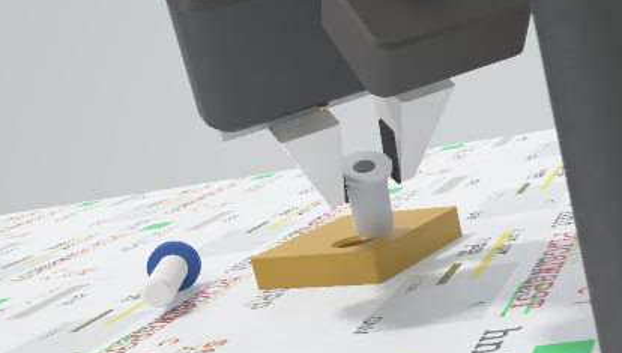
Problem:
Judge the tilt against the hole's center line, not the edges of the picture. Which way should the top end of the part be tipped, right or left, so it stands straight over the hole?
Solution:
It should be tipped left.
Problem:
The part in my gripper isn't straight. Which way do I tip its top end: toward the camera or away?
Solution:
Away from the camera.
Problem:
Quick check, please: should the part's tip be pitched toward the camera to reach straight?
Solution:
Yes
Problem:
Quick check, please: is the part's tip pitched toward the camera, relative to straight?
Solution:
No
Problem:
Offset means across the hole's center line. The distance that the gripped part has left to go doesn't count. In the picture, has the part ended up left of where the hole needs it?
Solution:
No
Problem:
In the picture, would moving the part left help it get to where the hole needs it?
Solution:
Yes
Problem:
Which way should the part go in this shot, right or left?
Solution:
It should go left.
